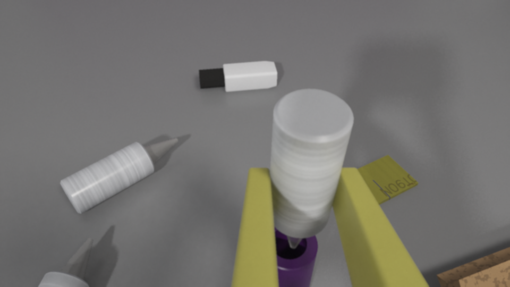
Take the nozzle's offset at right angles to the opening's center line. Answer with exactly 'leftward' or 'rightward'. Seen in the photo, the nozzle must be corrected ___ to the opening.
leftward
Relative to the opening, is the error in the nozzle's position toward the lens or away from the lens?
Toward the lens
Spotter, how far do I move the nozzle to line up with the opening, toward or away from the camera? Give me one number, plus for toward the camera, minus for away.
-2.0 mm
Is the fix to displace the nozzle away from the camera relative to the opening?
Yes
